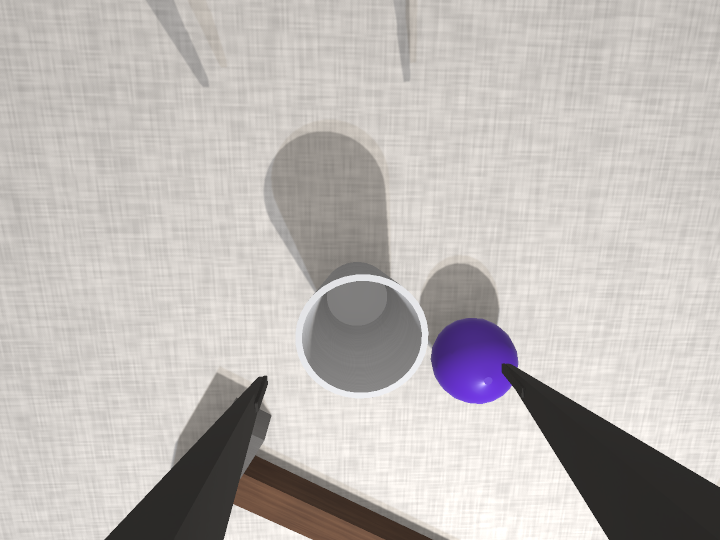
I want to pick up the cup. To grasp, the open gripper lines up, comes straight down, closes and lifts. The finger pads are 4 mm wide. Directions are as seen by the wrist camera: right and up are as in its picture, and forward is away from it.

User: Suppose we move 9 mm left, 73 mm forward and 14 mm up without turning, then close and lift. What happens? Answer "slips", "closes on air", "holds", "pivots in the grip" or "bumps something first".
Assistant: holds

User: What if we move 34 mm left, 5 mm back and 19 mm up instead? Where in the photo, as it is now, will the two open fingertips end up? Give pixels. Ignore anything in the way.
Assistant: [176, 333] and [418, 322]

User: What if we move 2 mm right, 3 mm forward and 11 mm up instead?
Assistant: [273, 350] and [503, 339]

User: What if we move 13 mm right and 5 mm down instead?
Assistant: [301, 391] and [534, 378]
